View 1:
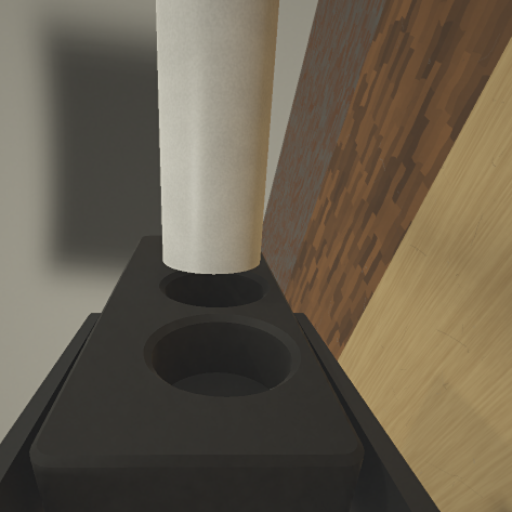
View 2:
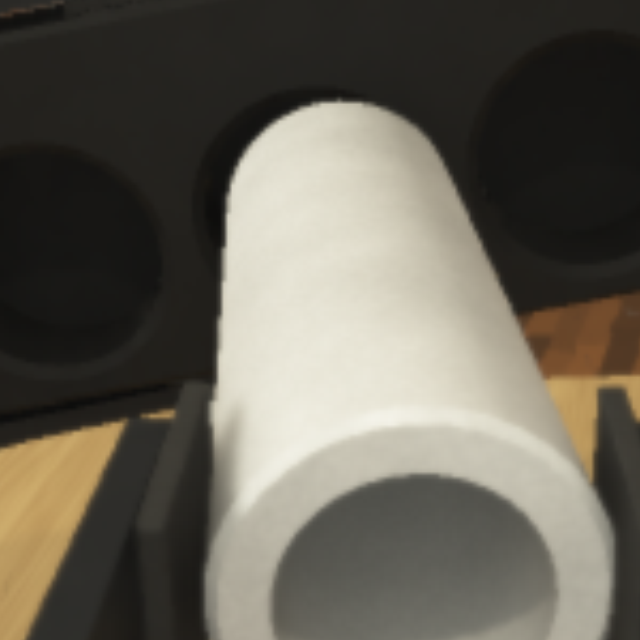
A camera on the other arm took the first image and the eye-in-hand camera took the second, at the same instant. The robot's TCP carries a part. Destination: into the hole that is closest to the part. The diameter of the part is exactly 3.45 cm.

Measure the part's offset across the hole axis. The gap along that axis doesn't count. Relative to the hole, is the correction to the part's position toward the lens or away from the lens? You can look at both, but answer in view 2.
Away from the lens
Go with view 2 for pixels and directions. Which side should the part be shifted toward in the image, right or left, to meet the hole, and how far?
Left, 3.7 mm
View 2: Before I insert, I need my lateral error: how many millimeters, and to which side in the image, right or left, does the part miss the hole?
3.7 mm, right
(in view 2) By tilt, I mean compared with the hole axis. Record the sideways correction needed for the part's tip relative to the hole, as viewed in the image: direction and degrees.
Right, 3°
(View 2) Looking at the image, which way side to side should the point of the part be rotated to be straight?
Right
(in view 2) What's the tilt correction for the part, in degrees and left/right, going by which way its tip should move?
3° right
